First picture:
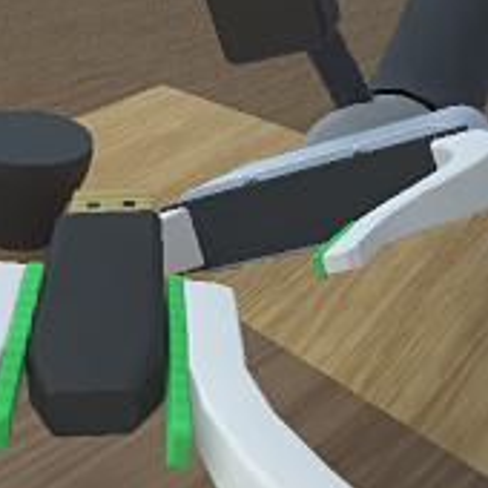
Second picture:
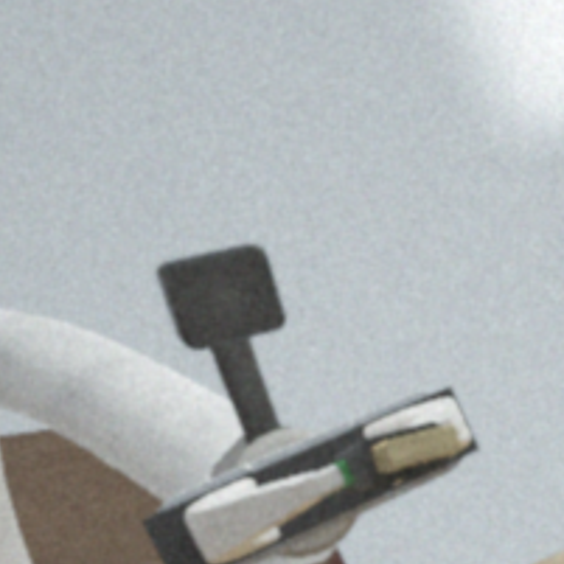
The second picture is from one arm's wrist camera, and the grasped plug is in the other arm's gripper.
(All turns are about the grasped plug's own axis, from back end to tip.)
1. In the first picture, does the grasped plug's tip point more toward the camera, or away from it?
Away
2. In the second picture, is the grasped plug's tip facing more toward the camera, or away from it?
Toward
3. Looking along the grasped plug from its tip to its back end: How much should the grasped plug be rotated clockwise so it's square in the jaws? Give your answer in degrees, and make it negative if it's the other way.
-9
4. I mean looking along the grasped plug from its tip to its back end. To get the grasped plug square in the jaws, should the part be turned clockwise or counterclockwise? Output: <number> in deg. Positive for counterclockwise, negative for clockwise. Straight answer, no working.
9
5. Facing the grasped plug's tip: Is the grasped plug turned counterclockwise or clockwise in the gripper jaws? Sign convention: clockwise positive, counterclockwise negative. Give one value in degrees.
9
